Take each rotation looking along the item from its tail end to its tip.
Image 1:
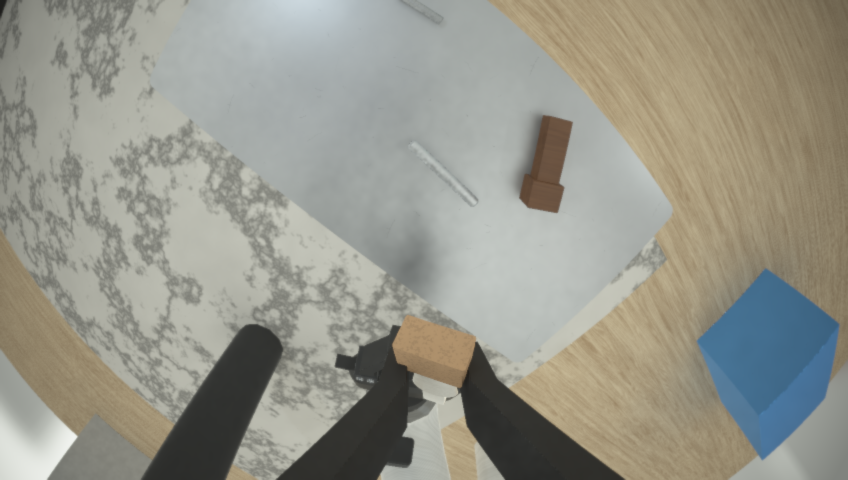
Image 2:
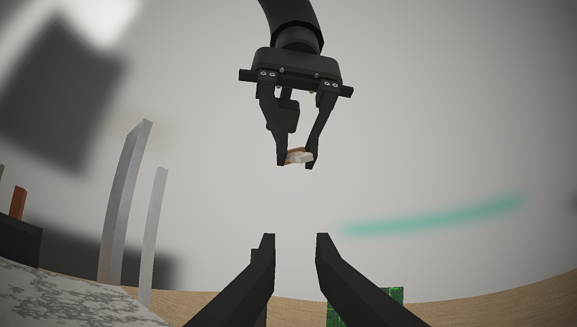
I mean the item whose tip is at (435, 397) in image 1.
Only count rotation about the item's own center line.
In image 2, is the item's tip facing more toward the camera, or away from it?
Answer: Toward

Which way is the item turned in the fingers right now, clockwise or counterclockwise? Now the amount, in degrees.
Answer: Clockwise, 22 degrees

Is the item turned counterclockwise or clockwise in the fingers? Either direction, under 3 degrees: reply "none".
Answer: Clockwise
